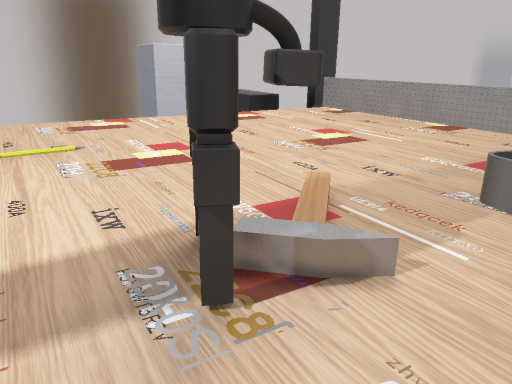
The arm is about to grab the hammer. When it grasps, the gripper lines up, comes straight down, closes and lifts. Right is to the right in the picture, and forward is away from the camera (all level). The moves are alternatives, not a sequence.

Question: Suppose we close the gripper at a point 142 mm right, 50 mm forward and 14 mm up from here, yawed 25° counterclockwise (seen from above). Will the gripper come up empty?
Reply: Yes

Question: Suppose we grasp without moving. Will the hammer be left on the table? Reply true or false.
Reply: true

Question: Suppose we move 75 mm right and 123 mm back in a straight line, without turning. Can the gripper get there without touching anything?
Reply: No
